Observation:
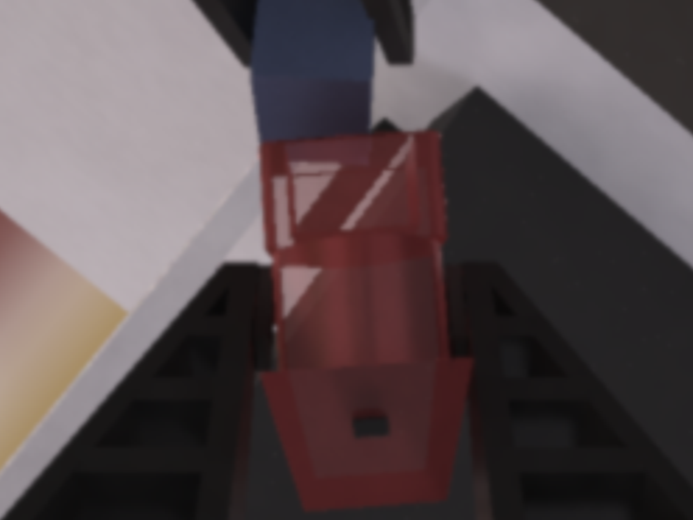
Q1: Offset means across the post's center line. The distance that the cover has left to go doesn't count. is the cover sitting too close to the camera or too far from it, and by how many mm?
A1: too close to the camera, 4.0 mm

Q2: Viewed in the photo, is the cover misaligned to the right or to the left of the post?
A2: Right

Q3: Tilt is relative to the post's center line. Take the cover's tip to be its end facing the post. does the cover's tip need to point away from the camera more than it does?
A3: yes

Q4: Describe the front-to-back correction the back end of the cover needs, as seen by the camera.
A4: Leaning toward the camera

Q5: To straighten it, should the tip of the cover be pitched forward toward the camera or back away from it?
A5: The tip should be pitched back away from the camera.

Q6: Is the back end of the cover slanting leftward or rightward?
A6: It slants rightward.
